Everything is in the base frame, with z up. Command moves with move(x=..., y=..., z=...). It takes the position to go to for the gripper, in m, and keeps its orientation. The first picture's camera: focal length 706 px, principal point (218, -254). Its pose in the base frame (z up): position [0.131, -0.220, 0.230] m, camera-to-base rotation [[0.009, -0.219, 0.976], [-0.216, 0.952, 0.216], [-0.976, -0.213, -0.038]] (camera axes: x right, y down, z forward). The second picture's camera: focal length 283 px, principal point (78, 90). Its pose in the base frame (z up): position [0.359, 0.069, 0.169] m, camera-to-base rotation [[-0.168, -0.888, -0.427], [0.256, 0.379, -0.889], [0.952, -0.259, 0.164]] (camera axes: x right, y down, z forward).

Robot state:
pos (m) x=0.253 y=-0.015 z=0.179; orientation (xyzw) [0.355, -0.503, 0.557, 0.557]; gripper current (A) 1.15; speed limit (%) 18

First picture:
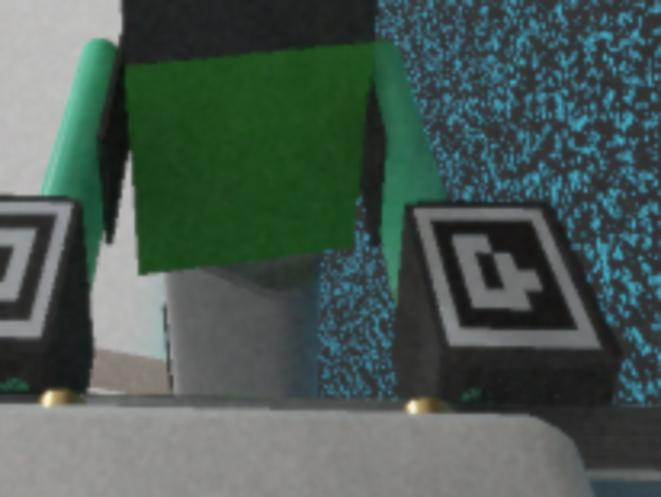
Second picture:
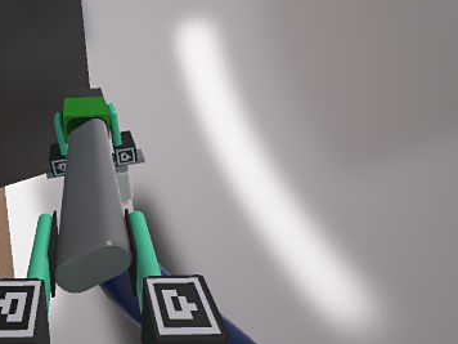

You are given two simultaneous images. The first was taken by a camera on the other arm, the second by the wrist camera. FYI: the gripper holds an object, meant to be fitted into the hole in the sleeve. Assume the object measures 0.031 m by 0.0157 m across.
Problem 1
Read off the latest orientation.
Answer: [0.355, -0.503, 0.557, 0.557]

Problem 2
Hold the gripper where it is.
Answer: move(x=0.253, y=-0.015, z=0.179)

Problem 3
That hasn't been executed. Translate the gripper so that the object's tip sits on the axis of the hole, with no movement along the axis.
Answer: move(x=0.254, y=-0.015, z=0.179)
